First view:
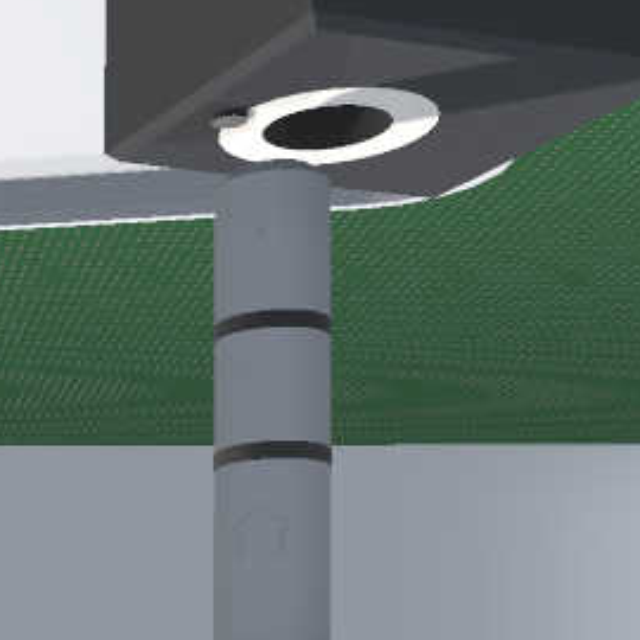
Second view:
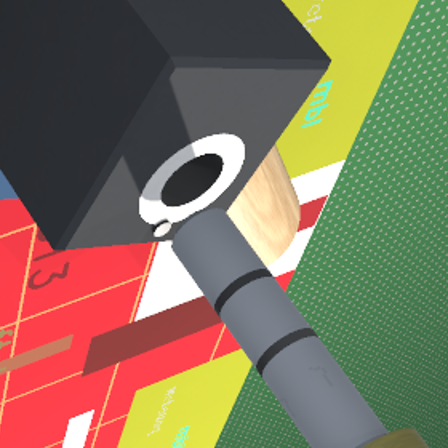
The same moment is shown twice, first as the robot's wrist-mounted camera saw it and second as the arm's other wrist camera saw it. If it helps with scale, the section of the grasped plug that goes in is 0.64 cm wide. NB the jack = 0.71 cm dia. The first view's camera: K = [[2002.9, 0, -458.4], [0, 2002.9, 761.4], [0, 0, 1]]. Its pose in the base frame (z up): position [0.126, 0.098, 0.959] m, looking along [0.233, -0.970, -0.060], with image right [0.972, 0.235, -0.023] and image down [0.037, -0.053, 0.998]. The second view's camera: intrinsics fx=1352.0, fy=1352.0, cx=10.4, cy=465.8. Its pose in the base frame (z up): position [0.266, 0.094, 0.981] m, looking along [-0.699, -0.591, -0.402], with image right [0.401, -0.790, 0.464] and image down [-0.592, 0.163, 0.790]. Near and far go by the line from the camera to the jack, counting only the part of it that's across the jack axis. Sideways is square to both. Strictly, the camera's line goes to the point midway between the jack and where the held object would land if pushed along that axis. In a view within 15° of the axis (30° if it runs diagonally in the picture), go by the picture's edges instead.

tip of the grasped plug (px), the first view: [272, 172]
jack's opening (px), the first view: [326, 127]
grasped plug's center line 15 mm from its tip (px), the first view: [272, 427]
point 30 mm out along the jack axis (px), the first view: [327, 637]
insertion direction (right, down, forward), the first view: [0.02, -1.00, 0.06]
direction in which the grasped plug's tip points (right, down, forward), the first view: [0.02, -1.00, 0.06]
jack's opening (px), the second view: [191, 180]
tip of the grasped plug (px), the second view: [194, 224]
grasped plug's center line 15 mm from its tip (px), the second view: [276, 338]
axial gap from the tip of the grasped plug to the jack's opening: 3 mm
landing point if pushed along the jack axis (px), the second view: [179, 204]
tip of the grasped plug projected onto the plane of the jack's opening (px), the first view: [272, 124]
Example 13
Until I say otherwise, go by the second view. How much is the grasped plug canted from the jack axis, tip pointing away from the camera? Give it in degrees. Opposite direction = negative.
0
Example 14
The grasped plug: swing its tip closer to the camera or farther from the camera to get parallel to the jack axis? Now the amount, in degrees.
0°
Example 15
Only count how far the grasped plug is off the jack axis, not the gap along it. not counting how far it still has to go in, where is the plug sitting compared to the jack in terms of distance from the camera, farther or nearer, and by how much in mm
farther, 2 mm
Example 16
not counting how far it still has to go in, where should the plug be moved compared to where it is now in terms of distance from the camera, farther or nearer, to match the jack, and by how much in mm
nearer, 2 mm
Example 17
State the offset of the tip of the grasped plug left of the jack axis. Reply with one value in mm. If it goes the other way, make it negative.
2
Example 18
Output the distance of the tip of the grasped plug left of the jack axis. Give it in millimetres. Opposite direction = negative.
2
